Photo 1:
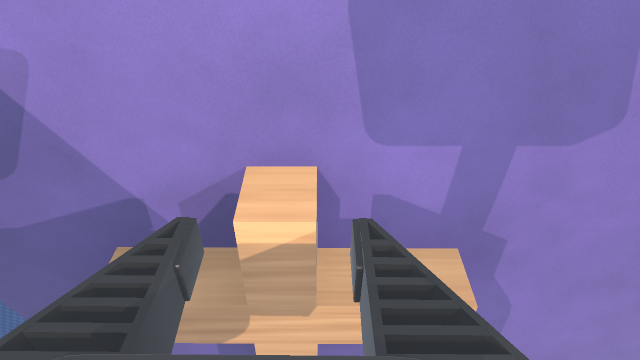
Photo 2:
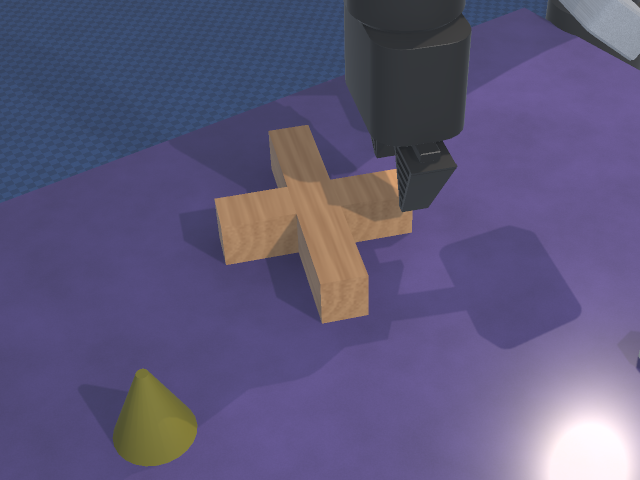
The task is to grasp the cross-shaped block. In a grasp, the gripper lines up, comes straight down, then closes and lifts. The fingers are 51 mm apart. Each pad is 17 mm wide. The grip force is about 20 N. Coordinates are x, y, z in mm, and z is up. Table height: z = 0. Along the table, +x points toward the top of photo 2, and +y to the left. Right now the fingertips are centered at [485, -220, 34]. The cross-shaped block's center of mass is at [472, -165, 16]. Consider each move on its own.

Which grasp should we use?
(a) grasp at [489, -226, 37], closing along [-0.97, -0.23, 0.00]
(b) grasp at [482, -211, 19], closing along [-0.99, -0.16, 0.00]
(b)

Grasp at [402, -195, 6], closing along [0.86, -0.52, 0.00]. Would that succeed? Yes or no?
No

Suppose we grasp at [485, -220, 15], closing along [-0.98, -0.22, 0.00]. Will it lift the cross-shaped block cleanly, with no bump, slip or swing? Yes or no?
Yes

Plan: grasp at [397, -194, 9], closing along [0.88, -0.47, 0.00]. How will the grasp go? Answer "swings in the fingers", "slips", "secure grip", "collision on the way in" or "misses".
slips

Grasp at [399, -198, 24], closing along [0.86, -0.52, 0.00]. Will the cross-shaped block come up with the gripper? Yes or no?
No

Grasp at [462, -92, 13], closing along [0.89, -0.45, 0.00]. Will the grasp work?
No.

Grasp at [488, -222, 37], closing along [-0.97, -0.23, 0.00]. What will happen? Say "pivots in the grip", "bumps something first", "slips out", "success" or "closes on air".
closes on air

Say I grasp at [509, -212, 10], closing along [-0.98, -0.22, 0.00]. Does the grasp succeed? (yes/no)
no

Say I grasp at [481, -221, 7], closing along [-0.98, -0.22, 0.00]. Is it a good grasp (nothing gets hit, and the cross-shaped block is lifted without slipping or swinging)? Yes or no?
Yes

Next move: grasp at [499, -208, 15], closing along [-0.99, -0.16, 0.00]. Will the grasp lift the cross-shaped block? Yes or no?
No
